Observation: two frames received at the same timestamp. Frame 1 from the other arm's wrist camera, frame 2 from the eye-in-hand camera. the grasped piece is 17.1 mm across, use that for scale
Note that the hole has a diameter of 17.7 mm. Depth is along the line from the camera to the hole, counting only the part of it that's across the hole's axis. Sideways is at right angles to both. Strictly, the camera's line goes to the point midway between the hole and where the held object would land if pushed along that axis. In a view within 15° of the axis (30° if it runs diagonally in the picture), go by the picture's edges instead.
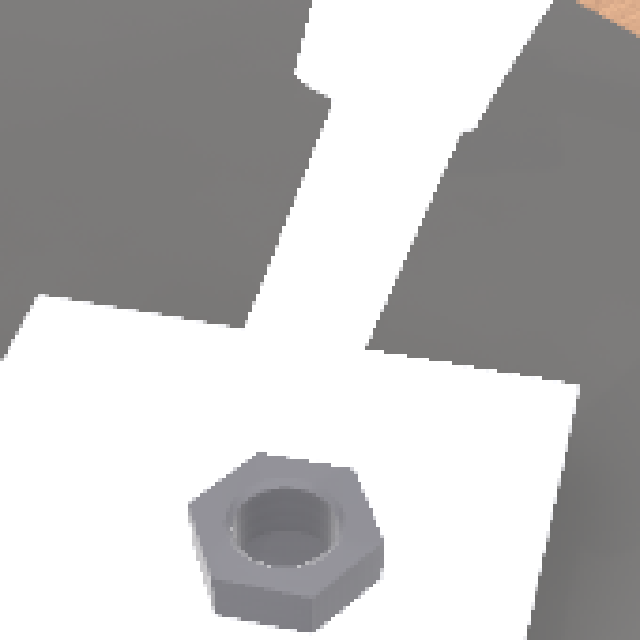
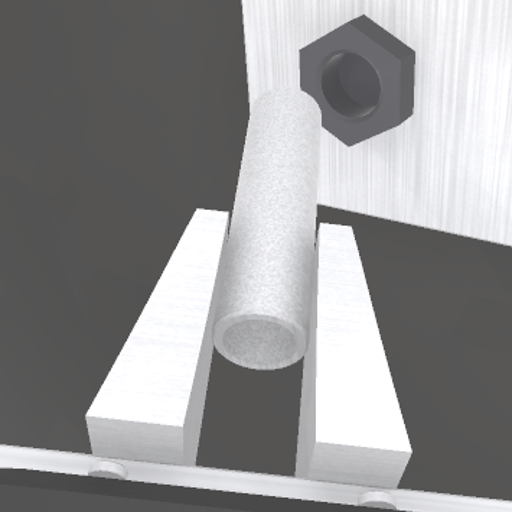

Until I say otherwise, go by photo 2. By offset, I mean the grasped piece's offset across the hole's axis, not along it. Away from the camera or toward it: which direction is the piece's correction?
Toward the camera.
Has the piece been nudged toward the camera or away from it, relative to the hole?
Away from it
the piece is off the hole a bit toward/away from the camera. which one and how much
away, 2.0 mm
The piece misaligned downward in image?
No
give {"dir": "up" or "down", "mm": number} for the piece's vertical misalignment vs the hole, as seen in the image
{"dir": "up", "mm": 1.6}
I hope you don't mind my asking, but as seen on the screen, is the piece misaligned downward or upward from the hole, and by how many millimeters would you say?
Upward, 1.6 mm
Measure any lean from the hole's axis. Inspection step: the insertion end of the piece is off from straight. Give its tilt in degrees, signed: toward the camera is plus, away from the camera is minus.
-13°
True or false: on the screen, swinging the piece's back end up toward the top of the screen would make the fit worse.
False
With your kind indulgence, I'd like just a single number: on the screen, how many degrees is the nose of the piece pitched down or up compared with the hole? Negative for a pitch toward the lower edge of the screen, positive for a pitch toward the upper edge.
+28°
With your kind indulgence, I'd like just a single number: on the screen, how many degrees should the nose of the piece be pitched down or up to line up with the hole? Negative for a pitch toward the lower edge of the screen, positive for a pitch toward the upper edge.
-28°
